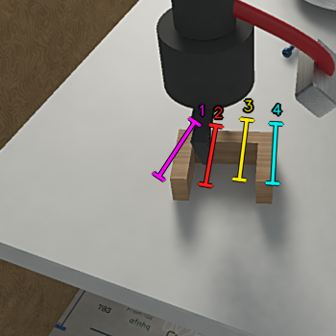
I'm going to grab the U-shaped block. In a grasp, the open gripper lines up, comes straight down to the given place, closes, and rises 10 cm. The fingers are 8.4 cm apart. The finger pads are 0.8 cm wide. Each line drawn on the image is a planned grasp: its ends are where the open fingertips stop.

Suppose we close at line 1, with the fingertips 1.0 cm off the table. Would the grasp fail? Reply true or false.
true
